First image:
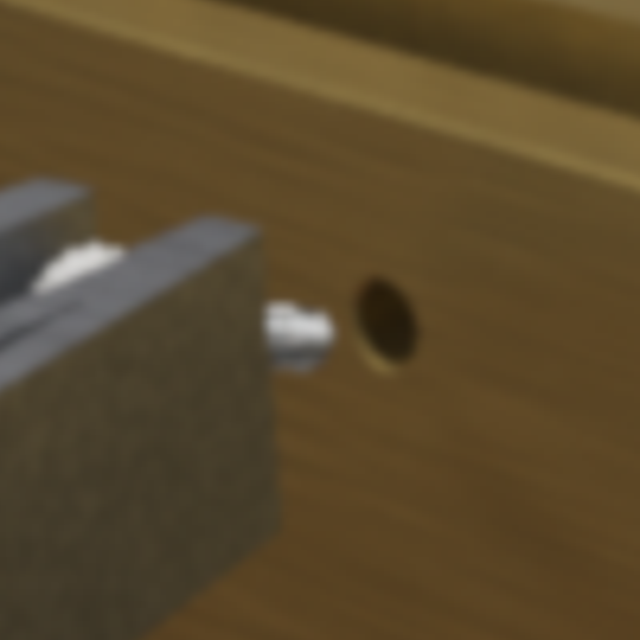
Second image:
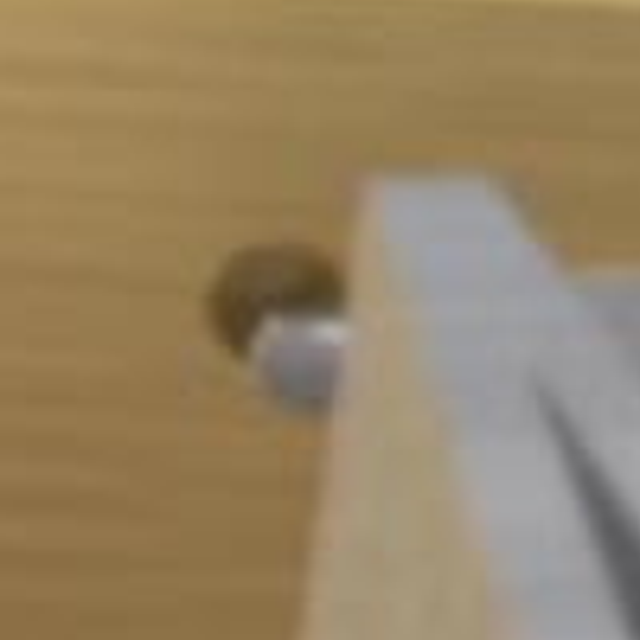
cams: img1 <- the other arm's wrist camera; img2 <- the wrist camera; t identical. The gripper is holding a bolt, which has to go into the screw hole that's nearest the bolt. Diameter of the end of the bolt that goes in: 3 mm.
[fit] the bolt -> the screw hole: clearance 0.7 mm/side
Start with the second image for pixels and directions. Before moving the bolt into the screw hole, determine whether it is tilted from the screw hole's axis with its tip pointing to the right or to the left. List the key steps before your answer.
Tip at [294, 362]
10 mm back along its center line: [448, 385]
If it were straight, that would be at [325, 495]
The difference has a component of 144.6 px to the right
At about 35.72 px/mm, that's 144.6 / 35.72 = 4.0 mm
Its rear end leans asin(4.0 / 10) = 24° that way, so its tip points to the left
Answer: left
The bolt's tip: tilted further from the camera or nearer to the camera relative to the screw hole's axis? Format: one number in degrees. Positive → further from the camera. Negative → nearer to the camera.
+12
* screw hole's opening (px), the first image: [384, 324]
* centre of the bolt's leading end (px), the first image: [306, 340]
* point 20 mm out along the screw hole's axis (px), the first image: [69, 411]
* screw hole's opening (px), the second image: [279, 312]
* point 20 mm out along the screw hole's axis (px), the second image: [341, 582]
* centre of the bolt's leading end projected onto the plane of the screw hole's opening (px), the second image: [280, 303]
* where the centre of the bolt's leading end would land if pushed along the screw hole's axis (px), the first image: [384, 318]
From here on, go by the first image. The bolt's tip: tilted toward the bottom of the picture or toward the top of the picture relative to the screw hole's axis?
down
